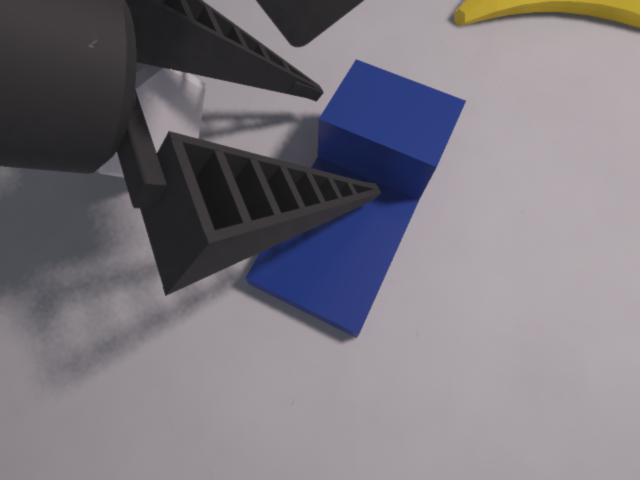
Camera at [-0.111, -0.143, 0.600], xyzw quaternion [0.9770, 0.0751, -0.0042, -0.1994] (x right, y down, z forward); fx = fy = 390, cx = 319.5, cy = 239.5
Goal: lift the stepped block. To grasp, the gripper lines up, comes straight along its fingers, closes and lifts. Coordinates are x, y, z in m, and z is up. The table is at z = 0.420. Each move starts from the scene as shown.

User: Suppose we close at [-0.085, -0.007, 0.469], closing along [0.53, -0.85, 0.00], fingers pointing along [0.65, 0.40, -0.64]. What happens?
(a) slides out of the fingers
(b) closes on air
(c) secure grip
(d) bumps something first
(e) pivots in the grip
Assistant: b

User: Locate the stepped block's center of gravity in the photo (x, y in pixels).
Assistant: [370, 169]

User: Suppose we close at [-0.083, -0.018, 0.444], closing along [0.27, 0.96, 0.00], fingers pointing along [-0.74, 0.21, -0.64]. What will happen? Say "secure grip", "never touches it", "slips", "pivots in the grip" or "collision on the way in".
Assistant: secure grip

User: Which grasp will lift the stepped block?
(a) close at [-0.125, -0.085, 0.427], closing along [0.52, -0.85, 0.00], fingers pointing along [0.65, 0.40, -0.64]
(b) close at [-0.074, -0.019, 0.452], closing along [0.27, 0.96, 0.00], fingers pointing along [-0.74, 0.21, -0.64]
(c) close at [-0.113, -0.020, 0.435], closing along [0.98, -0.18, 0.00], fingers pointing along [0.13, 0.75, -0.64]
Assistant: (b)

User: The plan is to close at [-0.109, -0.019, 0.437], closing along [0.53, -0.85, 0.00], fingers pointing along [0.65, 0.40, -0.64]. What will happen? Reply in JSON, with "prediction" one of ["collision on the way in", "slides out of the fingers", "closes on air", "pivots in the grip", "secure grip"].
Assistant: {"prediction": "slides out of the fingers"}

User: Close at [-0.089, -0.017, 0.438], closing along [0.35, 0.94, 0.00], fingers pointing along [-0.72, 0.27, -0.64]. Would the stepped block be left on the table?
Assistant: No

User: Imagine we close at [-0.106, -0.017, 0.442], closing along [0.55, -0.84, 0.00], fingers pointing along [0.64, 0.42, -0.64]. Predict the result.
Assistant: It slips out as the fingers close.

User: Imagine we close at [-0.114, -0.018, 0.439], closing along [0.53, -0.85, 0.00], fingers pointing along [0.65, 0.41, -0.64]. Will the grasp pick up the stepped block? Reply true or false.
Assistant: false
